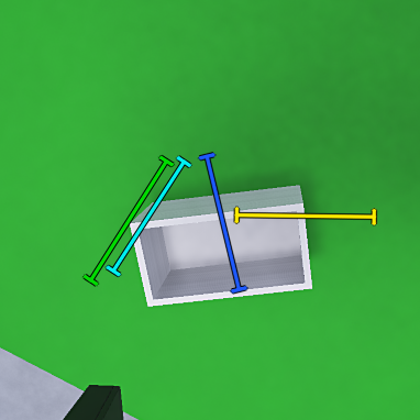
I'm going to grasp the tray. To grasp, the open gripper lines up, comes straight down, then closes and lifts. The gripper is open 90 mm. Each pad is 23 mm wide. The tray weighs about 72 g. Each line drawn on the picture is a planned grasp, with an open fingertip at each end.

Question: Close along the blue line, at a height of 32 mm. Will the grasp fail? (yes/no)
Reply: no
